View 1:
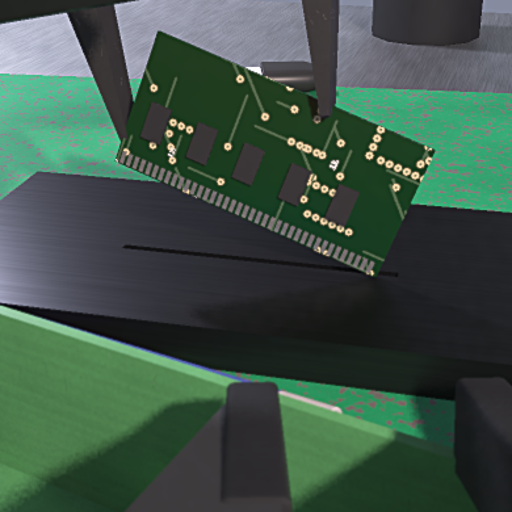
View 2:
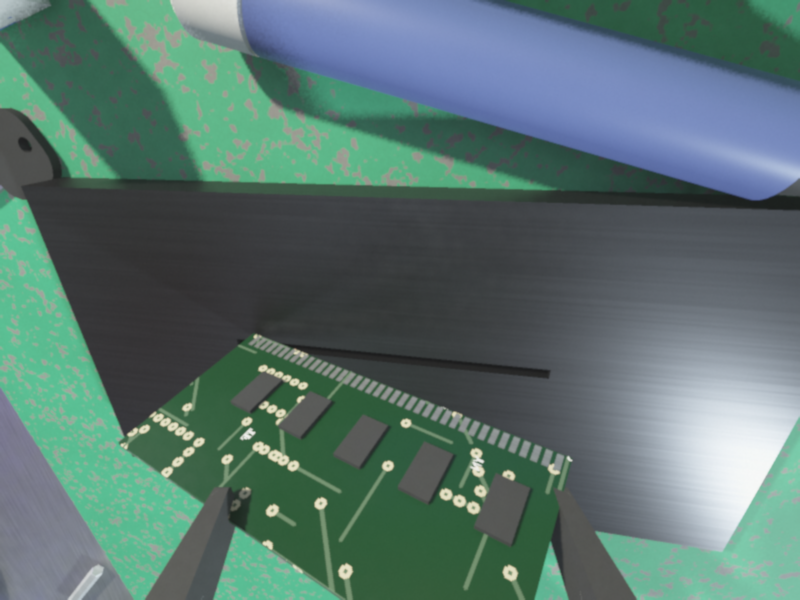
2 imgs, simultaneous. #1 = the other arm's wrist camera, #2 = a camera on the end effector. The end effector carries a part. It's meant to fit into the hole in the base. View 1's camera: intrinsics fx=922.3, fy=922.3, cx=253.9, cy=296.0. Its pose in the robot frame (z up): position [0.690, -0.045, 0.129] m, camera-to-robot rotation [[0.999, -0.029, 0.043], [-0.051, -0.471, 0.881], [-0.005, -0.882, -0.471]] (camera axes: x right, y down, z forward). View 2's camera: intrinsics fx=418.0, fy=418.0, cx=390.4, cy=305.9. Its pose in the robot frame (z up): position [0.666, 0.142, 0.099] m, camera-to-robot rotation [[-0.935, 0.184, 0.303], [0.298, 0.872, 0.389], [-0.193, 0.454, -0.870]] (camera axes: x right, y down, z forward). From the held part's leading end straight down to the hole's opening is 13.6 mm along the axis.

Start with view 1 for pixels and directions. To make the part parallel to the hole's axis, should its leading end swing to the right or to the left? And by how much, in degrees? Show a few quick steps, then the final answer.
Leading end at (244, 218)
30 mm back along its center line: (283, 119)
If it were straight, that would be at (243, 114)
The difference has a component of 40.8 px to the right
At about 3.74 px/mm, that's 40.8 / 3.74 = 10.9 mm
Its rear end leans asin(10.9 / 30) = 21° that way, so its leading end points to the left
So: right, 21°
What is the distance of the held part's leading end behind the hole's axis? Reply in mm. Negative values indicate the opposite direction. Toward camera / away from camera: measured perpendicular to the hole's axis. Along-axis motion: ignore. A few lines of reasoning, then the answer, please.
View 1: leading end at (244, 218), hole at (256, 260)
View 2: leading end at (383, 385), hole at (383, 357)
Let g be the gap along the axis, d the offset away from view 1's camera, and s the offset to the right in view 1
s ≈ -3.4 mm
In view 1 it looks 11.7 mm out along the axis: 0.9 g + 0.44 d = 11.7
In view 2 it looks 2.2 mm across the axis (right is positive): 0.54 d - 0.84 s = 2.2
Solving: g = 13.6 mm, d = -1.2 mm
So: -1.2
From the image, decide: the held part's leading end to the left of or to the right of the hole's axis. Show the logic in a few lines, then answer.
Leading end at (244, 218), hole at (256, 260)
Gap along the axis ≈ 13.6 mm
Pushed straight in, it lands at (244, 261)
Its miss has a component of 11.7 px to the left
Scale that way ≈ 3.47 px/mm
Offset = 11.7 / 3.47 = 3.4 mm
So: left
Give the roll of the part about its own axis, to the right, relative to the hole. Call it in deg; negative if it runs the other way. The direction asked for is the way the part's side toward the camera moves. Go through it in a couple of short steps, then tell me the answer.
Across its leading end, its midline runs from (121, 163) to (369, 274)
Matched to the hole, that would run from (121, 163) to (369, 274)
So it's rolled about 0°
So: 0
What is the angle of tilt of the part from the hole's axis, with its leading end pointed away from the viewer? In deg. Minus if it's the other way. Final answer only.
-5
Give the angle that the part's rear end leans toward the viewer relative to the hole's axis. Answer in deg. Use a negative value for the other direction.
-5
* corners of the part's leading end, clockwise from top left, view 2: (258, 334), (562, 453), (560, 458), (260, 339)
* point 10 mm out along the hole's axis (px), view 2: (374, 381)
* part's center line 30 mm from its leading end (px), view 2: (295, 499)
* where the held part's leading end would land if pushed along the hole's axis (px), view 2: (394, 352)
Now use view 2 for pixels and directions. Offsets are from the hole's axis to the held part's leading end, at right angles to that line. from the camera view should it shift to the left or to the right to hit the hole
to the left
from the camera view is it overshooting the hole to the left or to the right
to the right
